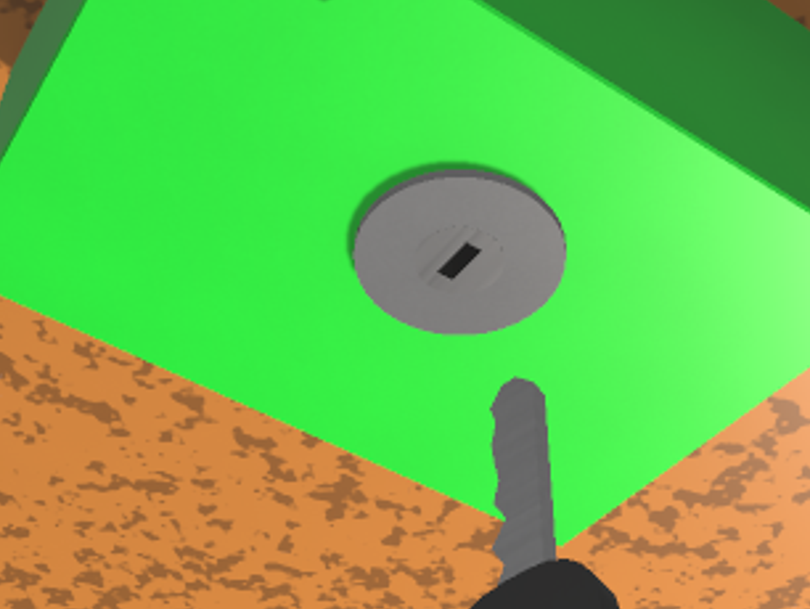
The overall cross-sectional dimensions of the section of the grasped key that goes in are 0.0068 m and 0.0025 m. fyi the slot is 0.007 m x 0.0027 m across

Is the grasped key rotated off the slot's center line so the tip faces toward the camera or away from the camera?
Away

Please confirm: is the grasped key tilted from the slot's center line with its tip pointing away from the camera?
Yes

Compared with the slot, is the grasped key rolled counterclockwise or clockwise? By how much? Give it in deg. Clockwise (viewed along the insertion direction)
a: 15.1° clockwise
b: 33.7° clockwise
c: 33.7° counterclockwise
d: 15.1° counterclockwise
a

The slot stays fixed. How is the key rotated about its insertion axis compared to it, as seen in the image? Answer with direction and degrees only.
clockwise 15.1 degrees

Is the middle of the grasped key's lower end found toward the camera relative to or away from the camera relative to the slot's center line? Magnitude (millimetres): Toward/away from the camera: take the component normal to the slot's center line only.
Toward, 10 mm

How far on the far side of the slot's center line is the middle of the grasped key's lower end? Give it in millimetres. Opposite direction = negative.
-10

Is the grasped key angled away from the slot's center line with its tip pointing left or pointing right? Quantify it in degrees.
Left, 1.0°
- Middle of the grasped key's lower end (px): (515, 387)
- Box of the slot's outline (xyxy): [437, 241, 481, 280]
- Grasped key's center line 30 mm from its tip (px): (522, 561)
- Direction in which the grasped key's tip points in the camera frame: [0.06, -0.67, 0.74]
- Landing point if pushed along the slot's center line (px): (513, 207)
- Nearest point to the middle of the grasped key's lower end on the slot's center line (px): (454, 438)
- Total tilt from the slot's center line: 10.8°
